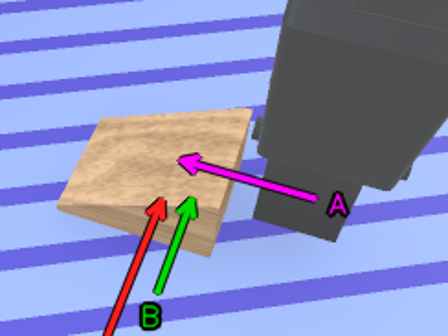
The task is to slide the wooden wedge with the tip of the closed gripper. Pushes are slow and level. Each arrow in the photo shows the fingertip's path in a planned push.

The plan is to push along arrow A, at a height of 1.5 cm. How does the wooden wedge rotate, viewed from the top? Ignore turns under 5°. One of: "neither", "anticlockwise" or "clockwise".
neither
